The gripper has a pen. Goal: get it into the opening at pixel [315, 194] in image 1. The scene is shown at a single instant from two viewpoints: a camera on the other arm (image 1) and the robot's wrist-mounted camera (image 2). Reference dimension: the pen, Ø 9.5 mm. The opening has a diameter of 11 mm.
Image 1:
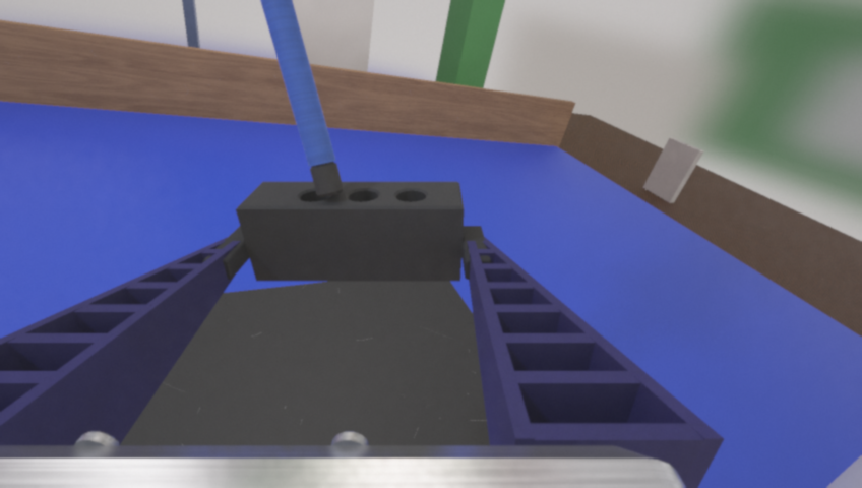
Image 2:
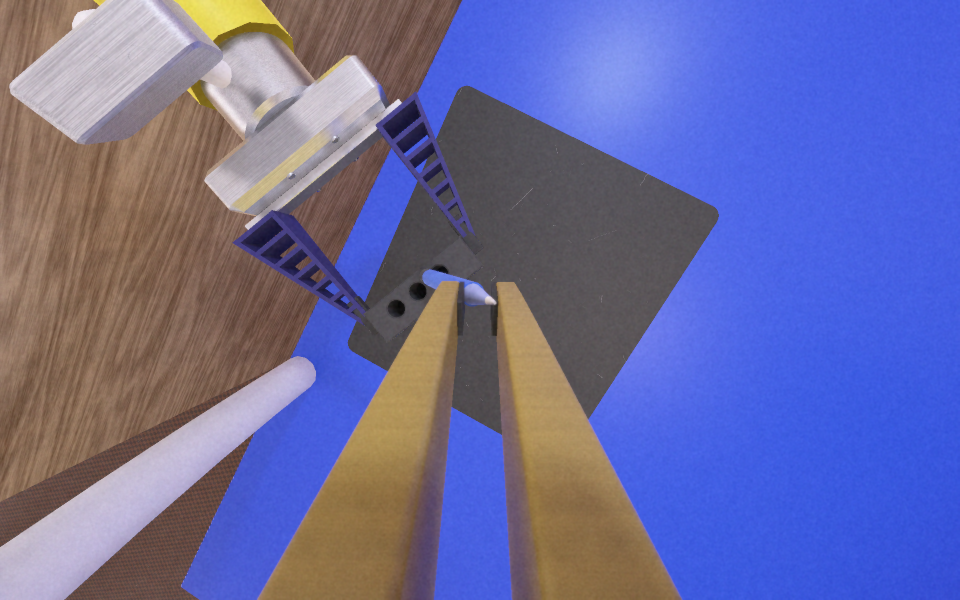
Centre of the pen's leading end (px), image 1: x=331, y=194
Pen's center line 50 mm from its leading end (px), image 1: x=288, y=43
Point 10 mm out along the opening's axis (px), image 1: x=310, y=168
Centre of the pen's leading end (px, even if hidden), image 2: x=426, y=276
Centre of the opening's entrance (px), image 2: x=439, y=273
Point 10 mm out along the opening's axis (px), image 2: x=437, y=273
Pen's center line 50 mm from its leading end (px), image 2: x=446, y=284
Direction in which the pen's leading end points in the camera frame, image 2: [-0.34, -0.13, 0.93]
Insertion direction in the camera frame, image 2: [-0.01, -0.06, 1.00]
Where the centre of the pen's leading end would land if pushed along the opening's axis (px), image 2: x=427, y=276
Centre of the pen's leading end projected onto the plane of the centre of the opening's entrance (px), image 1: x=331, y=199
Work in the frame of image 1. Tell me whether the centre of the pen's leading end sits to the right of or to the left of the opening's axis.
Right
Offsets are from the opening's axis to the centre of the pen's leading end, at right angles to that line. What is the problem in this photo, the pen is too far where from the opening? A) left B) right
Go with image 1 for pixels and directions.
B
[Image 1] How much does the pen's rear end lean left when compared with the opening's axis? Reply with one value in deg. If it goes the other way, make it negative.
7
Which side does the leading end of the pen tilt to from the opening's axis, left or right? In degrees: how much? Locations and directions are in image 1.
Right, 7°
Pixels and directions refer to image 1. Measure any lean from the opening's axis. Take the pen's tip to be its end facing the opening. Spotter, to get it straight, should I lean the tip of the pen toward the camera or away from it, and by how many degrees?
Away from the camera, 19°
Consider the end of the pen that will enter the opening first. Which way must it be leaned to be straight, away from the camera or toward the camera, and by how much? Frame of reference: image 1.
Away from the camera, 19°
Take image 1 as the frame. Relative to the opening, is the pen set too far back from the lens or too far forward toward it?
Too far forward toward the lens, 5.6 mm.
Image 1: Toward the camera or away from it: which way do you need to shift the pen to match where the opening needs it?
Away
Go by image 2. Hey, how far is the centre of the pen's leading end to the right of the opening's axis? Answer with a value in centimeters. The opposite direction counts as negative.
-0.78
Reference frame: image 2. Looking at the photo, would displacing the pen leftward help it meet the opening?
No
